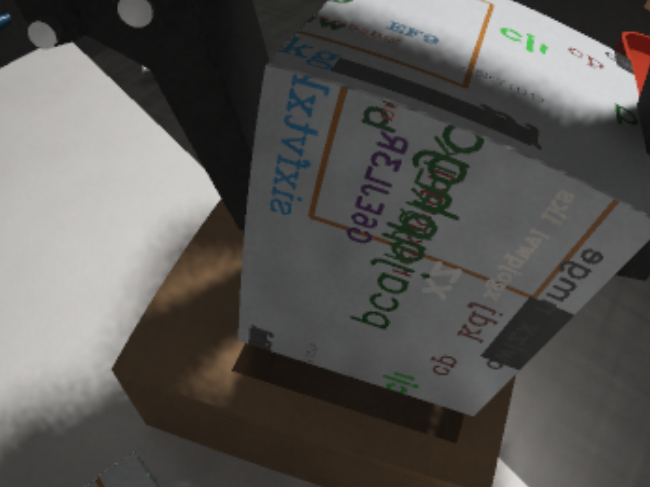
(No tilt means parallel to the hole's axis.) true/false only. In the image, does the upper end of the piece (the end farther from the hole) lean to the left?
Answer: false

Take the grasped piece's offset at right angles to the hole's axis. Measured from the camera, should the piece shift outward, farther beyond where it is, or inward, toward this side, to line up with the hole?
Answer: Inward

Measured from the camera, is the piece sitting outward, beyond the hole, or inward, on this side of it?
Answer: Outward

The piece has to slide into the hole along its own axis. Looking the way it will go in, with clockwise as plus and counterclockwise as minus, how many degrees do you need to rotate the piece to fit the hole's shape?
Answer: +4°
